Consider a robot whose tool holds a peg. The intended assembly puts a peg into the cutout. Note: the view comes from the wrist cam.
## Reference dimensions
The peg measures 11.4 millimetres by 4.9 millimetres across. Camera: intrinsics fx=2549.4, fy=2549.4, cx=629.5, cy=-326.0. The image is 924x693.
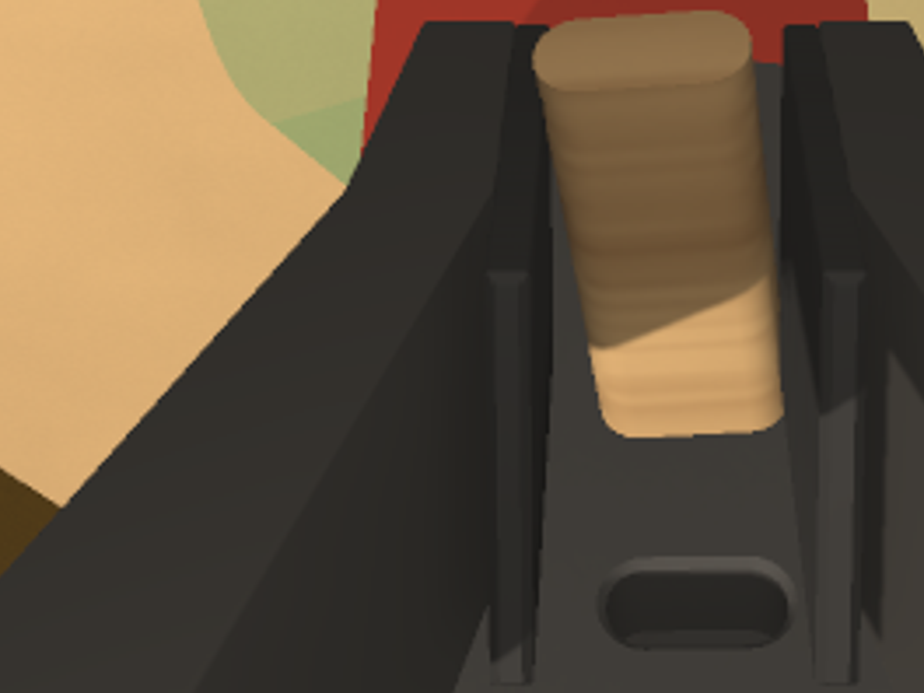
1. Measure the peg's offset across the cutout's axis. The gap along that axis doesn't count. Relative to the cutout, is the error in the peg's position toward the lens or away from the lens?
Away from the lens
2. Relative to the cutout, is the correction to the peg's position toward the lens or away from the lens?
Toward the lens
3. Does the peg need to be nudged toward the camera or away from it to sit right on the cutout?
Toward it
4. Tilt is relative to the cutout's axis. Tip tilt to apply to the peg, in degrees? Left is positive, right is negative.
+4°
